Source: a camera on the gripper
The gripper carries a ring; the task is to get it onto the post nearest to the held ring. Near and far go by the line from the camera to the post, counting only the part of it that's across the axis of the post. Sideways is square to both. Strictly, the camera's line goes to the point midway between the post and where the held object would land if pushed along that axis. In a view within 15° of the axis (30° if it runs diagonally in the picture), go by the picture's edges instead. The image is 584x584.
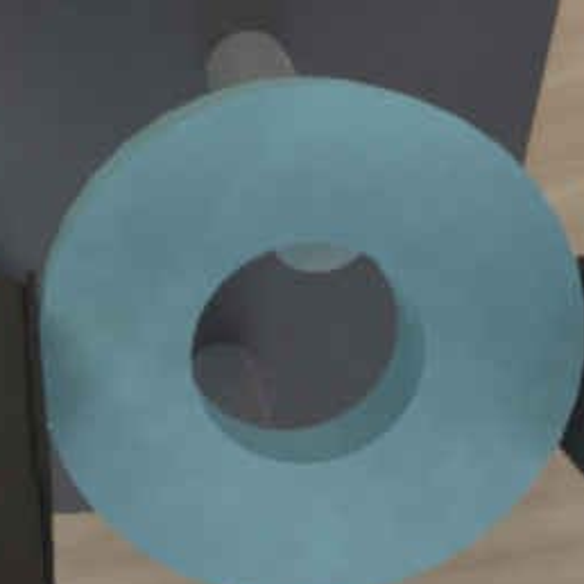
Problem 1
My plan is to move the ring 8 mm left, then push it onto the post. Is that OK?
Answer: Not yet. That move goes the wrong way. Swing the ring's tail end 6.5 degrees left and 16.9 degrees away from the camera, pivoting on its leading end. Shift the ring 8 mm right. Then push it straight on.
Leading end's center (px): [288, 329]
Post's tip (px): [322, 228]
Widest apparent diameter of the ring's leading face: 513 px
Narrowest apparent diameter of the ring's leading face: 475 px
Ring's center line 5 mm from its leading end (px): [298, 343]
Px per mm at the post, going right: 9.0
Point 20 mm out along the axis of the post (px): [369, 327]
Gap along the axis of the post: 15 mm
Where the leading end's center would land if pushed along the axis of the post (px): [261, 258]
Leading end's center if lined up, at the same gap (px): [355, 298]
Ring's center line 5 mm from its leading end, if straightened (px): [298, 357]
